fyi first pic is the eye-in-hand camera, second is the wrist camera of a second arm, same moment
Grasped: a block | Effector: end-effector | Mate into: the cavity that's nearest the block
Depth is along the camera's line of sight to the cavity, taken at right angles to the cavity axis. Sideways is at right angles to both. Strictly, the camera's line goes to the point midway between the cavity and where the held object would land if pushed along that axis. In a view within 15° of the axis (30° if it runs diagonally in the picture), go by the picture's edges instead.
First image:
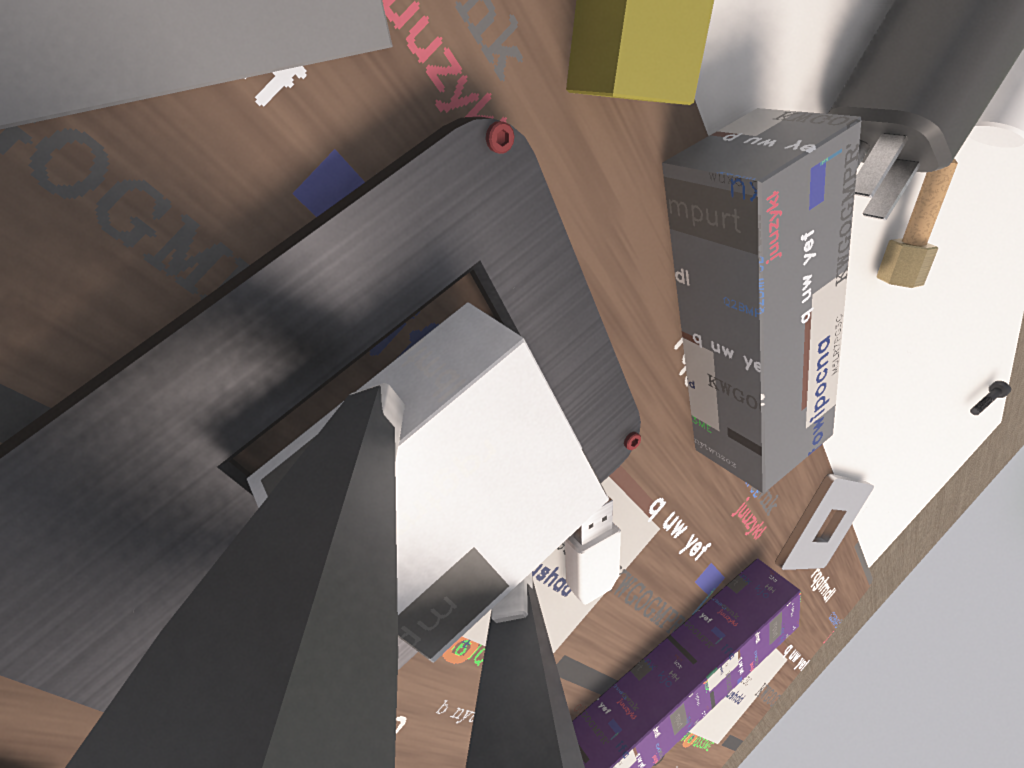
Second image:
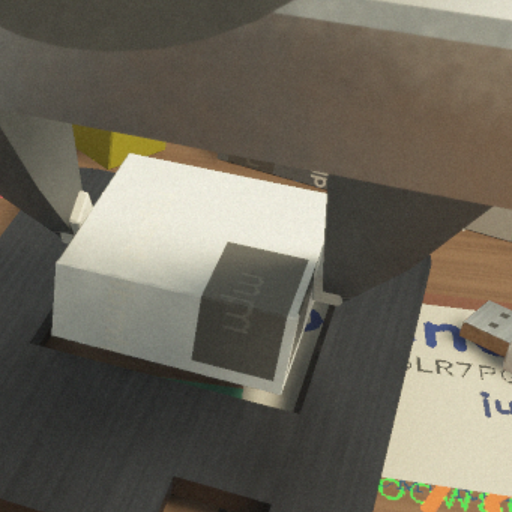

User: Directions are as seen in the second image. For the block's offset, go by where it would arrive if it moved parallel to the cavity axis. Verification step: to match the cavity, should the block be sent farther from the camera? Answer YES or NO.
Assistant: YES
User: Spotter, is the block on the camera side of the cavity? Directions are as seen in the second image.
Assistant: Yes
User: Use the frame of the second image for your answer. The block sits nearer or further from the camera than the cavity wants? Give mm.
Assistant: Nearer, 2.3 mm.
